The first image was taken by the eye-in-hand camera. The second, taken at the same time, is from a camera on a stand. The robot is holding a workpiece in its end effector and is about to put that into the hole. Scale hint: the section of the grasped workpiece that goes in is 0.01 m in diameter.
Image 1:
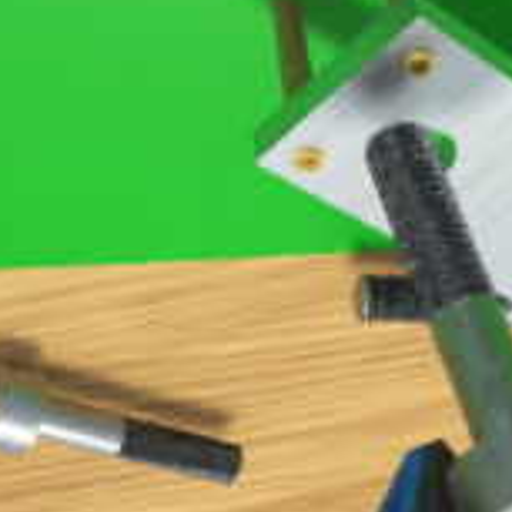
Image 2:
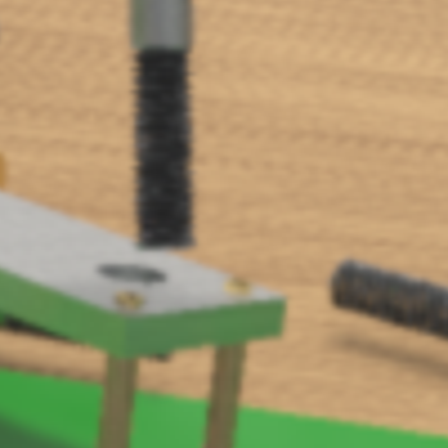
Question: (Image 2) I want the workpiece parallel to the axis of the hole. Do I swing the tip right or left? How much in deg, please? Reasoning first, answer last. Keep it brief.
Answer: Tip at (165,247)
30 mm back along its center line: (161,42)
If it were straight, that would be at (188,46)
The difference has a component of 27.2 px left
At about 6.76 px/mm, that's 27.2 / 6.76 = 4.0 mm
Its rear end leans asin(4.0 / 30) = 8° that way, so its tip points right
So: left, 8°

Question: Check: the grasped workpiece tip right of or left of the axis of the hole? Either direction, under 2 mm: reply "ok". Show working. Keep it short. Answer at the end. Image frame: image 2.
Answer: Tip at (165,247), hole at (132,273)
Gap along the axis ≈ 7.1 mm
Pushed straight in, it lands at (159,293)
Its miss has a component of 29.3 px right
Scale that way ≈ 6.52 px/mm
Offset = 29.3 / 6.52 = 4.5 mm
So: right

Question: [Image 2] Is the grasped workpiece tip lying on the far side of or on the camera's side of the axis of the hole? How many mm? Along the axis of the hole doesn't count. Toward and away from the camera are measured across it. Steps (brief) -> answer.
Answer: Image 2: tip at (165,247), hole at (132,273)
Image 1: tip at (396,143), hole at (420,157)
Let g be the gap along the axis, d the offset away from image 2's camera, and s the offset to the right in image 2
s ≈ 4.5 mm
In image 2 it looks 4.4 mm out along the axis: 0.97 g + 0.24 d = 4.4
In image 1 it looks -2.6 mm out along the axis: 0.72 g + 0.69 d - 0.11 s = -2.6
Solving: g = 7.1 mm, d = -10.5 mm
So: camera's side, 10.5 mm

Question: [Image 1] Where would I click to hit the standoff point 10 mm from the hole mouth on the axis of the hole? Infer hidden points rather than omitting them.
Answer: (431,205)

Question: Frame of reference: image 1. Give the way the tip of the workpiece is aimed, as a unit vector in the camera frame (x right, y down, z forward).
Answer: [-0.36, -0.71, 0.61]

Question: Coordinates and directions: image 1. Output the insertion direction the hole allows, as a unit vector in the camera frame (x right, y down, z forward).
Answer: [-0.24, -0.66, 0.71]

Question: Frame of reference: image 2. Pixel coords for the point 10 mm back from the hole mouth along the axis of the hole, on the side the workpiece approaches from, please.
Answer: (139,209)

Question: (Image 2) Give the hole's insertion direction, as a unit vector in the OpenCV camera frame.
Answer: [-0.11, 0.90, 0.42]

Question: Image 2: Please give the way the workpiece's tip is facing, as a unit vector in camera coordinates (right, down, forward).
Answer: [0.02, 0.94, 0.33]

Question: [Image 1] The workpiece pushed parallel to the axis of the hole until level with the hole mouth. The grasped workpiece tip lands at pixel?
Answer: (388,109)
